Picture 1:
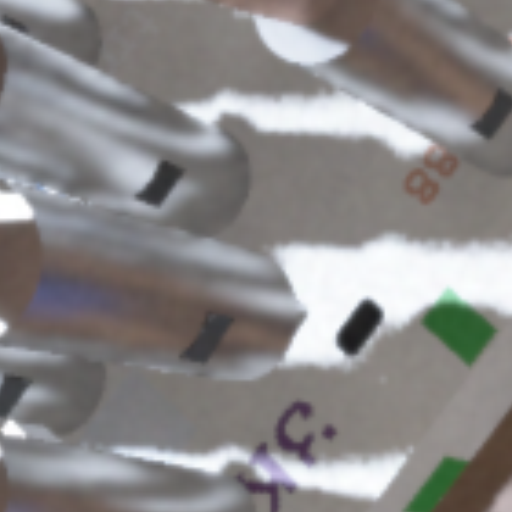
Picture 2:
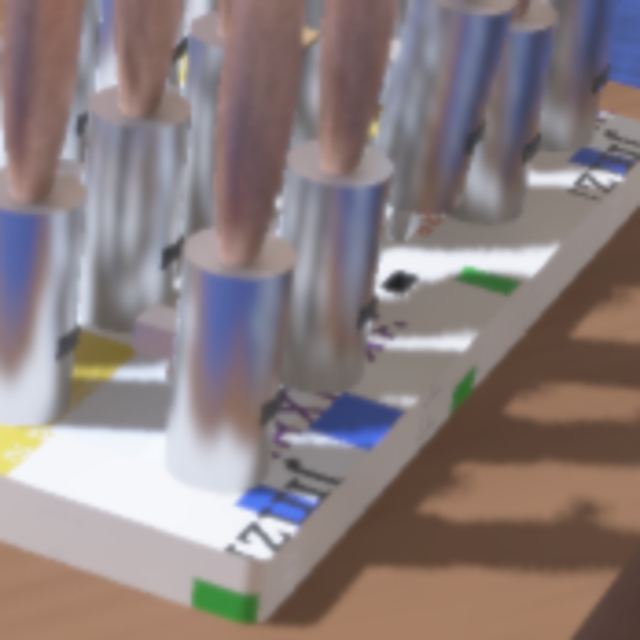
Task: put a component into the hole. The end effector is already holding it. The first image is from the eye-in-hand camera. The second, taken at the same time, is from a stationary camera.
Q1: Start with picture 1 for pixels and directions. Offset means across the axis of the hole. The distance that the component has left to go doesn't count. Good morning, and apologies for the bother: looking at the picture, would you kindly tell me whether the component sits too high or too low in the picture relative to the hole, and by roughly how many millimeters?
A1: Too low, by 2 mm
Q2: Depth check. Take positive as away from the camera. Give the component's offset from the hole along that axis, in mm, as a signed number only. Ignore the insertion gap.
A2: +1
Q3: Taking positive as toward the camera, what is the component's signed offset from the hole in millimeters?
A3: -1 mm
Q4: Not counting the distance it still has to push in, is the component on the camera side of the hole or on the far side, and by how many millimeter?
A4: On the far side, 1 mm.
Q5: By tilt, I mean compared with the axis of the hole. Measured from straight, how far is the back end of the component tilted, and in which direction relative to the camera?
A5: 5°, toward the camera
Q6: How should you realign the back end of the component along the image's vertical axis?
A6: Tilt it up
